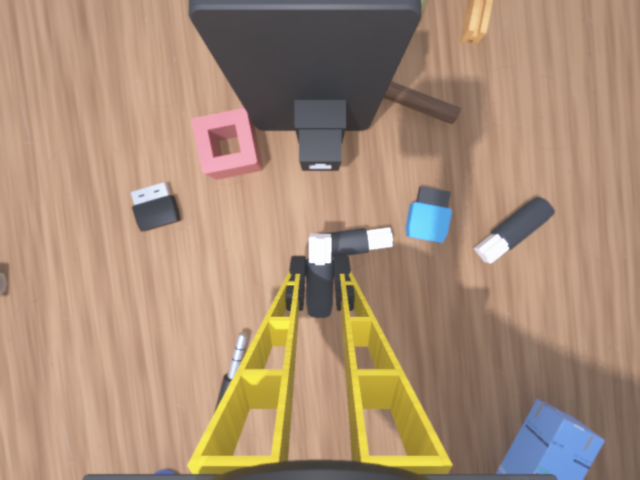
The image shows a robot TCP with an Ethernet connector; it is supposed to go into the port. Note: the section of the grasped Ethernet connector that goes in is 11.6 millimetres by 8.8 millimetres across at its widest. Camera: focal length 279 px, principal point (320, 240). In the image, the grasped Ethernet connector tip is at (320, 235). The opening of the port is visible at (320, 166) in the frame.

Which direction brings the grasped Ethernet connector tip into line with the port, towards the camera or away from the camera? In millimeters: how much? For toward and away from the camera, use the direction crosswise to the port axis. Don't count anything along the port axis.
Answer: Hard to tell from this view: probably between 4.0 mm towards and 6.0 mm away. A closer look or another angle would help.
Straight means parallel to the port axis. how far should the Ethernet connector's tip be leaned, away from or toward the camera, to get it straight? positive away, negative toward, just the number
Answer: +20°
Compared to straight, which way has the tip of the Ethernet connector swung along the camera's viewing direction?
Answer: Toward the camera
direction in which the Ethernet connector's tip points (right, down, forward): [0.01, -0.93, -0.37]
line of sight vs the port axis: 77°
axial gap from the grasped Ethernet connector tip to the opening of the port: 37.1 mm
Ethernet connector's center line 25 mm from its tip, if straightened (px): (320, 281)
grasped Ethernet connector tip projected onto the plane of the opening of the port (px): (320, 167)
